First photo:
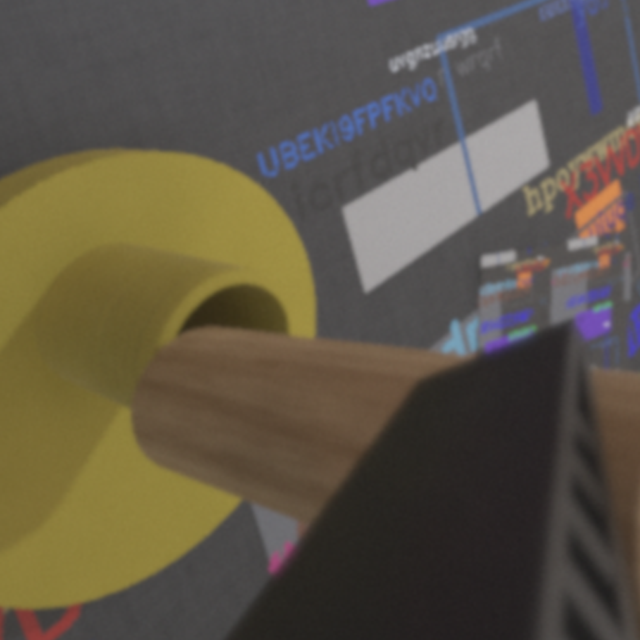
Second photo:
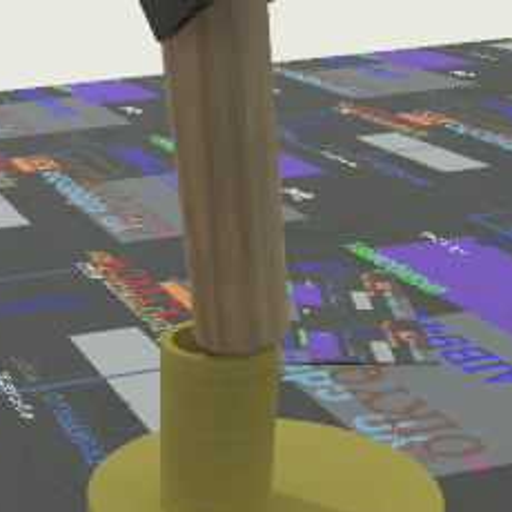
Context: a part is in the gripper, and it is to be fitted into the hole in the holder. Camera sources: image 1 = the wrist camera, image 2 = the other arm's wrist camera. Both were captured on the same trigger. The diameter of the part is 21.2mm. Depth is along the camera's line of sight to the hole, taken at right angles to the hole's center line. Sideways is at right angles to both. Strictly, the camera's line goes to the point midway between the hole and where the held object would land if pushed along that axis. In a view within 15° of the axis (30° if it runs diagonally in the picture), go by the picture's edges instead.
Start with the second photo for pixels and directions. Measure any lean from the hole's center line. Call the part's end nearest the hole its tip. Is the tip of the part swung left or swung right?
It's swung right.
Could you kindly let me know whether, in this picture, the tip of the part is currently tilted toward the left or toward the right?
The tip is tilted toward the right.
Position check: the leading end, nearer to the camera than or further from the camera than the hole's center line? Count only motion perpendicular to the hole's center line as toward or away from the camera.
nearer
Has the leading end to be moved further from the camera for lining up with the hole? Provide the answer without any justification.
yes
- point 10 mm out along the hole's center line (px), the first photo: [267, 363]
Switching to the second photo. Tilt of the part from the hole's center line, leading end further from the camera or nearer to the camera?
further
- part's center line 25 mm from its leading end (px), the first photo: [277, 415]
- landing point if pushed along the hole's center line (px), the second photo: [242, 351]
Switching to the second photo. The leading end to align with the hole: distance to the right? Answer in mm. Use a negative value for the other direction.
-5
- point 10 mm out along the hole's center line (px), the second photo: [221, 297]
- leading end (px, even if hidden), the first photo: [195, 396]
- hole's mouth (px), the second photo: [220, 338]
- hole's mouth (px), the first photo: [232, 352]
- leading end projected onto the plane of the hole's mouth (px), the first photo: [185, 391]
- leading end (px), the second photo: [242, 338]
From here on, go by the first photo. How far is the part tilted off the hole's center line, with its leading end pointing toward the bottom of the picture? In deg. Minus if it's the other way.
3.9
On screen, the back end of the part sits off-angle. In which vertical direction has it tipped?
Up
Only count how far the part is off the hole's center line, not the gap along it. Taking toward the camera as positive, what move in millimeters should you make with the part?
-5 mm
